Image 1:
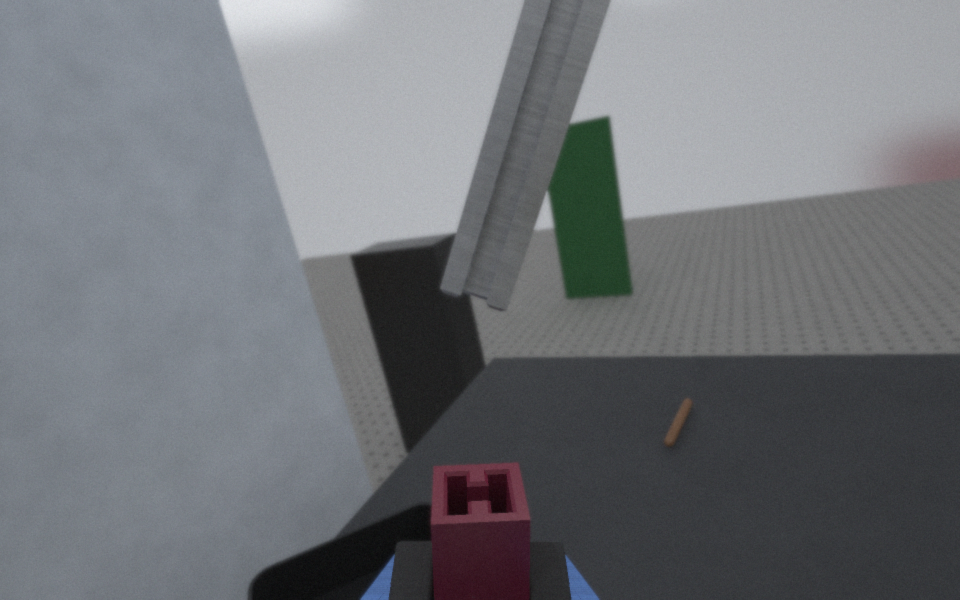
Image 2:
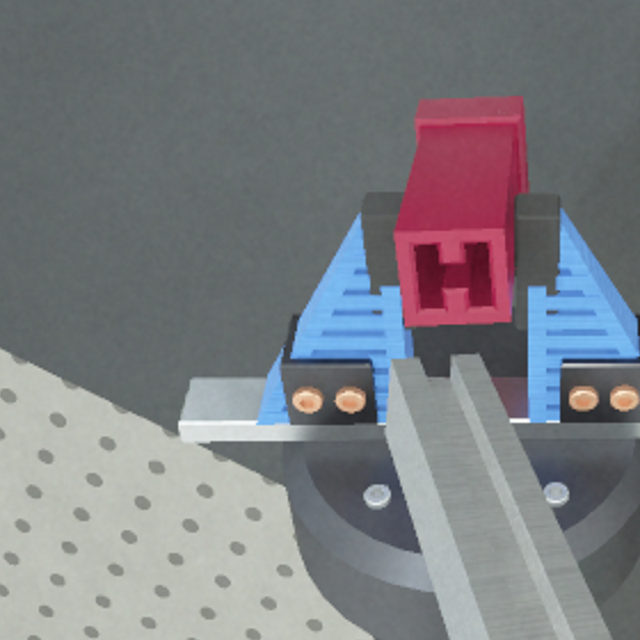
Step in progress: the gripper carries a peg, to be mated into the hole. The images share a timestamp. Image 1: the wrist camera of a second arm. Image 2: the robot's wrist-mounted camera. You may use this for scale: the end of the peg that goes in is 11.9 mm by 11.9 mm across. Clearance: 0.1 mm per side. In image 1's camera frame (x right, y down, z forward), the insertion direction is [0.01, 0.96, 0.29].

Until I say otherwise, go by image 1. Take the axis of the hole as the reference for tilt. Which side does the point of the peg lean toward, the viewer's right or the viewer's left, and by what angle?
The viewer's left, 17.6°
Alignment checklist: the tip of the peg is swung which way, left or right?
left
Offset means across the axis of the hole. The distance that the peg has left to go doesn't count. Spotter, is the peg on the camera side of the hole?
No
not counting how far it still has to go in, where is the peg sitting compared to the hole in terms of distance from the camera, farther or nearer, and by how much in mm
farther, 3.9 mm
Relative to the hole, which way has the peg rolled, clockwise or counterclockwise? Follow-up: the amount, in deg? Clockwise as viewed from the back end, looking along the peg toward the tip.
9.7 degrees clockwise
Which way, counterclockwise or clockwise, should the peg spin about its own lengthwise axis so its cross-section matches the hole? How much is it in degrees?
9.7 degrees counterclockwise
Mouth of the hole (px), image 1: (478, 490)
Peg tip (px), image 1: (476, 294)
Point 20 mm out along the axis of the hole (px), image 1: (476, 396)
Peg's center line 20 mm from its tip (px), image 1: (510, 185)
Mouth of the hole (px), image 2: (453, 278)
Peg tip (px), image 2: (430, 390)
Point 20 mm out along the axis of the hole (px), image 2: (442, 343)
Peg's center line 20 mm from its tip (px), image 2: (465, 480)
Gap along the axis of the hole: 38.2 mm
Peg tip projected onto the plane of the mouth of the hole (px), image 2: (453, 257)
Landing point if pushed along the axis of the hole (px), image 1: (479, 478)
